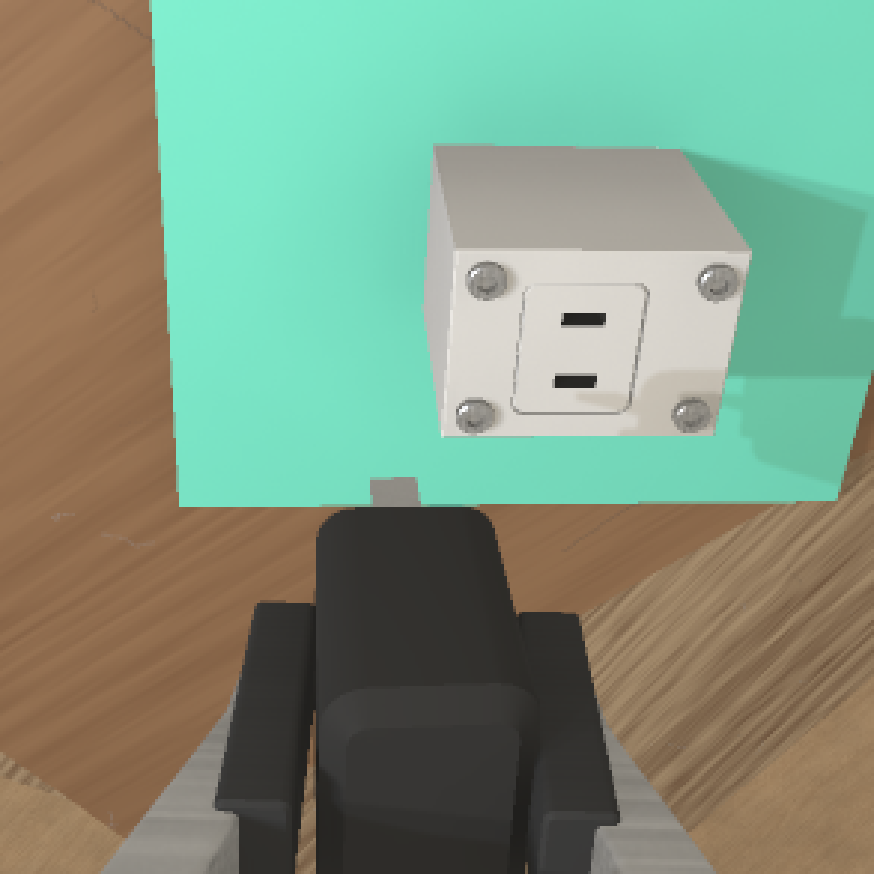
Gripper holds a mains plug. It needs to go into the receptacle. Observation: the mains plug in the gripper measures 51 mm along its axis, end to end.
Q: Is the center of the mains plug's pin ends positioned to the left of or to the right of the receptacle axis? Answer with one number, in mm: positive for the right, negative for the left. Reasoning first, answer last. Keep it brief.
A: Leading end at (391, 519), receptacle at (579, 350)
Gap along the axis ≈ 42.5 mm
Pushed straight in, it lands at (377, 351)
Its miss has a component of 196.7 px to the left
Scale that way ≈ 5.76 px/mm
Offset = 196.7 / 5.76 = 34.1 mm
Answer: -34.1
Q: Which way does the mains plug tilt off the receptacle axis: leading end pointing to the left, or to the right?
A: left
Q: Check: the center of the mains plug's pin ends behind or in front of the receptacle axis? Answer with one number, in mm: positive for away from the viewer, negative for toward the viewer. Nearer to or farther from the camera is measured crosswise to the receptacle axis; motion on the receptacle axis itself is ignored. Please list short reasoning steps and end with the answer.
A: Leading end at (391, 519), receptacle at (579, 350)
Gap along the axis ≈ 42.5 mm
Pushed straight in, it lands at (377, 351)
Its miss has a component of 41.9 px toward the viewer
Scale that way ≈ 4.8 px/mm
Offset = 41.9 / 4.8 = 8.7 mm
Answer: -8.7
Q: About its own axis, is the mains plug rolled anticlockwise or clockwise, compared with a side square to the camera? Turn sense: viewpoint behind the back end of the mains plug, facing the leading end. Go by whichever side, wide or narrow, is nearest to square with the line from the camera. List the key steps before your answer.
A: Across its leading end, its midline runs from (368, 520) to (413, 519)
Square to the camera, that would run from (368, 522) to (413, 516)
So it's rolled about 8° clockwise
Answer: clockwise
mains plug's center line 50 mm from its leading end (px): (427, 824)
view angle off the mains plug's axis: 36°
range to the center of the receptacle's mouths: 20.3 cm
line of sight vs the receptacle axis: 35°
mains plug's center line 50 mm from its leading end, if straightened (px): (418, 858)
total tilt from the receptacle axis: 6°
